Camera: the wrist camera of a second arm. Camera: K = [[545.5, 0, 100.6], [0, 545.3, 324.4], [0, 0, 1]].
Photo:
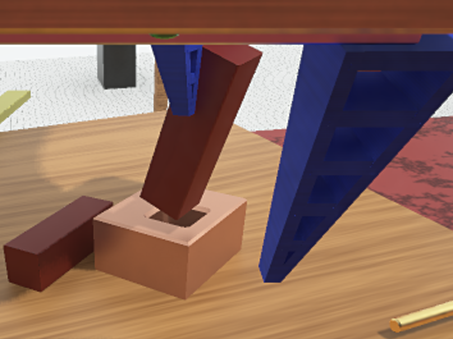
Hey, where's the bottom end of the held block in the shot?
(169, 199)

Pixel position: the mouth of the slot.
(177, 212)

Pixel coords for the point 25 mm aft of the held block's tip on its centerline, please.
(187, 151)

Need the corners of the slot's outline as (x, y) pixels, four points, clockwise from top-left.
(146, 215), (169, 200), (208, 209), (186, 226)

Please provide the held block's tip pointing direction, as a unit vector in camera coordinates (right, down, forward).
[-0.21, 0.64, 0.74]

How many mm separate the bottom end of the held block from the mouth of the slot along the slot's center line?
11.8 mm

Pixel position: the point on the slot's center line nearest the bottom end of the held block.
(178, 189)

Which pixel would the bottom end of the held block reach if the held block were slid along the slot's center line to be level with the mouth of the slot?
(168, 223)

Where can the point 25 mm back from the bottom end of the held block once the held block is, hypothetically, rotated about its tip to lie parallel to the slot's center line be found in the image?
(172, 144)

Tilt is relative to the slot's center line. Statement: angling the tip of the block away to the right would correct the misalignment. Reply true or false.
true

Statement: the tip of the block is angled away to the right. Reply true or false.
false

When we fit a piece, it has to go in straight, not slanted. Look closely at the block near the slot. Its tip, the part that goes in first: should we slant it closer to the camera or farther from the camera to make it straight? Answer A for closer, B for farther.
A

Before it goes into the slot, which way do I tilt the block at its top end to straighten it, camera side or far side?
Far side

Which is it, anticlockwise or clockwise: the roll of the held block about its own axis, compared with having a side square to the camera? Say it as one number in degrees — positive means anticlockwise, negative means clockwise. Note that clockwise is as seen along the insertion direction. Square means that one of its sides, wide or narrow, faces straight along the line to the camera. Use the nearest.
-21

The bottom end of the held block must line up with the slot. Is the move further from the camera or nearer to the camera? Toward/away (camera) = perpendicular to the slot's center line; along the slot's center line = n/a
further

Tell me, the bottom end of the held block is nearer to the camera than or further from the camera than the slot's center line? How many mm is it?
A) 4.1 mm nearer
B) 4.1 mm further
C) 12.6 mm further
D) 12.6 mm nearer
D
